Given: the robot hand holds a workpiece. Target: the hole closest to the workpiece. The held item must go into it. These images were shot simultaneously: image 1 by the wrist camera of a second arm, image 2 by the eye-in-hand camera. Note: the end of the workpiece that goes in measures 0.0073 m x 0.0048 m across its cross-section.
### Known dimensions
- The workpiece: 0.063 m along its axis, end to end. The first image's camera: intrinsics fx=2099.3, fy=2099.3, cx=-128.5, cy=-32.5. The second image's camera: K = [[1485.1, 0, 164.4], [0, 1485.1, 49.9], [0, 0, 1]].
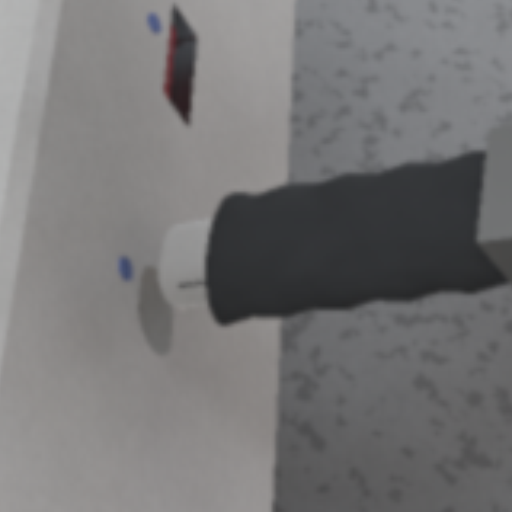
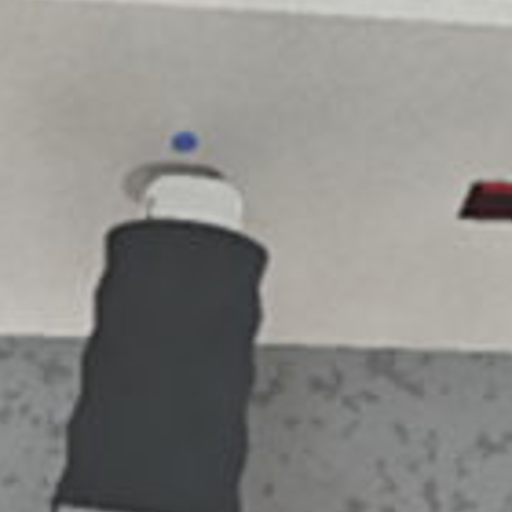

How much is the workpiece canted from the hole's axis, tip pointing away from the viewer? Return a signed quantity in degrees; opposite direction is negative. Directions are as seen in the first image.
8
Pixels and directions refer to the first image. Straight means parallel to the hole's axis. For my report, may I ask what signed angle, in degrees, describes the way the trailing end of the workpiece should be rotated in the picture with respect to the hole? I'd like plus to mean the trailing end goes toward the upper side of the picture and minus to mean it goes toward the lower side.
+6°
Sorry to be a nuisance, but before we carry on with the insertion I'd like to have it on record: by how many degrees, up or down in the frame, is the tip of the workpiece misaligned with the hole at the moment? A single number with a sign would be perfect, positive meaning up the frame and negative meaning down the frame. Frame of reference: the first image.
+6°
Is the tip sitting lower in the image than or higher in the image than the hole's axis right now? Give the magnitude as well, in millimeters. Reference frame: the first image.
3 mm higher
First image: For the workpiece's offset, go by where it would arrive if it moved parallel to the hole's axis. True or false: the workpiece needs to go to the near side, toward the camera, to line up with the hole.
False
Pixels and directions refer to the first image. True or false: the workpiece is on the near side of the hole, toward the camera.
True
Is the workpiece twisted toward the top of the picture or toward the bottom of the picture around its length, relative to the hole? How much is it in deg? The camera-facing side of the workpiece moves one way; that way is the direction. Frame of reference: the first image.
5 deg down
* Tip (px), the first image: (176, 266)
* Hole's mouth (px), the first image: (156, 310)
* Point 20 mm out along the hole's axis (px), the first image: (376, 252)
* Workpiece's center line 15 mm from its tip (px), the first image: (336, 242)
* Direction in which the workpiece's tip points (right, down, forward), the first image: [-0.76, 0.22, 0.61]
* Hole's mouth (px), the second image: (174, 186)
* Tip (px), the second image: (194, 196)
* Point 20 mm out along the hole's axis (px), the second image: (186, 409)
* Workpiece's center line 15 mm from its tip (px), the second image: (169, 359)
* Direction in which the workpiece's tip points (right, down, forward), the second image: [0.13, -0.68, 0.72]
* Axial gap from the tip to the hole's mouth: 4 mm
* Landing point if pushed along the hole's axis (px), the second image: (191, 159)
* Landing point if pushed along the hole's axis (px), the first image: (137, 277)
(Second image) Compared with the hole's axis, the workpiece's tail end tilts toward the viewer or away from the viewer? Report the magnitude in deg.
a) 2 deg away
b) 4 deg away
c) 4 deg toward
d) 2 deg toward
c
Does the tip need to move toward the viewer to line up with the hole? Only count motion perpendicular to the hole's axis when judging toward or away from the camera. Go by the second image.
No
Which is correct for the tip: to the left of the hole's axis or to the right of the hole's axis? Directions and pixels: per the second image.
Right
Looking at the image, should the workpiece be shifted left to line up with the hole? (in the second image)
Yes
